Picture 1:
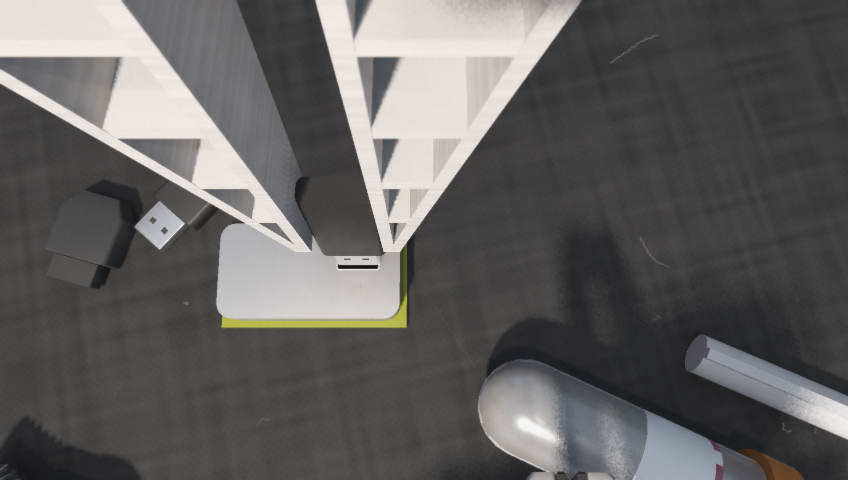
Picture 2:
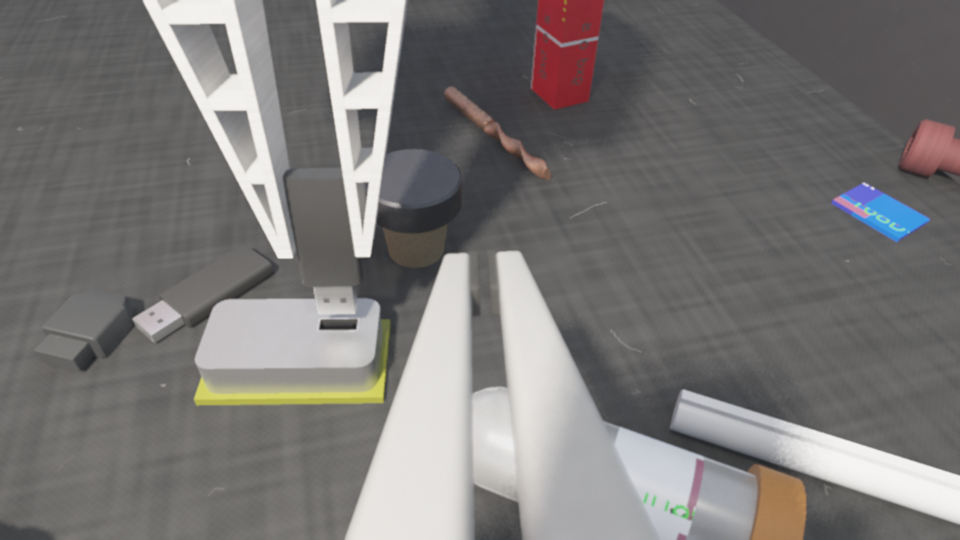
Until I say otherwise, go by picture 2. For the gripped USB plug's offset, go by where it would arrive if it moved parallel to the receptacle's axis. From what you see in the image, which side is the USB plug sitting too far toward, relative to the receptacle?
The right

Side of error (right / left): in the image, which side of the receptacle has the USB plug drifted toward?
Right

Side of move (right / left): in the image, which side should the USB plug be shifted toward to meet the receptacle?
Left

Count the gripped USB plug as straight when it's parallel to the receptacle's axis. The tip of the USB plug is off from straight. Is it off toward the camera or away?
toward
